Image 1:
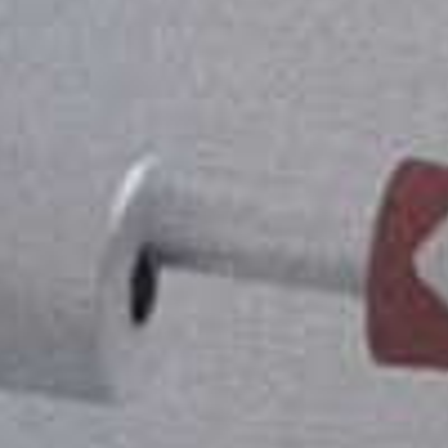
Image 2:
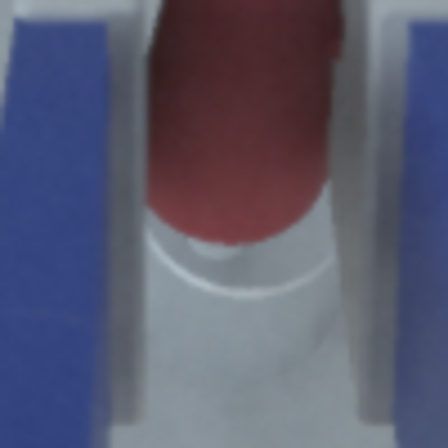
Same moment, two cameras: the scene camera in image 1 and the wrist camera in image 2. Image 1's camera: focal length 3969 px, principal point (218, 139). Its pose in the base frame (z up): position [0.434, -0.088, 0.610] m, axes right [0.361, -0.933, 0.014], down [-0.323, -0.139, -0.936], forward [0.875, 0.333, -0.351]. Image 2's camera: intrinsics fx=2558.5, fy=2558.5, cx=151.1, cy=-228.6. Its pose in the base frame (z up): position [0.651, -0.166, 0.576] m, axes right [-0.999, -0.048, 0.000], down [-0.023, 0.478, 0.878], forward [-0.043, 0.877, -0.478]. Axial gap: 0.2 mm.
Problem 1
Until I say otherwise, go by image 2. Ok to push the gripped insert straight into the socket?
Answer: Not yet. Shift the gripped insert 2 mm to the right and 3 mm away from the viewer. Then slide it straight in.
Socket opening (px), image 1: (144, 282)
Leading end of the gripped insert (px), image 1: (158, 227)
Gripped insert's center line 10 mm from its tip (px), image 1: (318, 250)
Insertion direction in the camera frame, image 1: [-0.95, -0.12, 0.29]
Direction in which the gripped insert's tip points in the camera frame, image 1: [-0.94, -0.13, 0.31]
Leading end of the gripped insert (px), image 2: (218, 224)
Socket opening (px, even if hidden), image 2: (246, 183)
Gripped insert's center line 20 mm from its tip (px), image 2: (233, 114)
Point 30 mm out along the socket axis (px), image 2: (264, 1)
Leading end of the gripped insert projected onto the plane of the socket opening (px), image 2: (218, 225)
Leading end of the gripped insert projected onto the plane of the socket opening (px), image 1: (155, 226)

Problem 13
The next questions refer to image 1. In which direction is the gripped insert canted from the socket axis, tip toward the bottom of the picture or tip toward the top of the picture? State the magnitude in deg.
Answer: 0°
